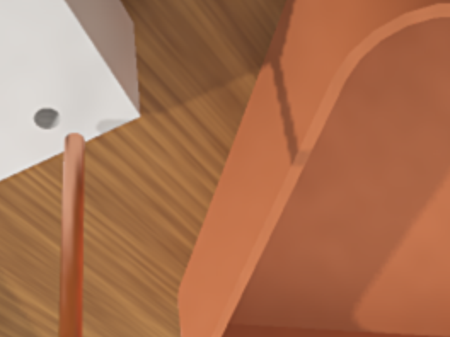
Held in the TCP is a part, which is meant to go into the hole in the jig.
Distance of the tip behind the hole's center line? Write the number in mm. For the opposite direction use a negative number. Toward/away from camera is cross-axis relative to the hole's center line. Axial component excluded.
2
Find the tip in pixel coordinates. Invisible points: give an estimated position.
[74, 140]
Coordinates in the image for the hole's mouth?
[47, 118]
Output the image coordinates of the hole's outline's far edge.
[47, 129]
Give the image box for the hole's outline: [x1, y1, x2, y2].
[33, 107, 60, 129]
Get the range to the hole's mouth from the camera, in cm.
16.9 cm
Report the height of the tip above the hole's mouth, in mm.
4 mm
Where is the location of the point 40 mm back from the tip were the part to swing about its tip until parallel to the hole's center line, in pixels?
[77, 309]
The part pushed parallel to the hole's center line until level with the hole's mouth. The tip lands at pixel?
[74, 126]
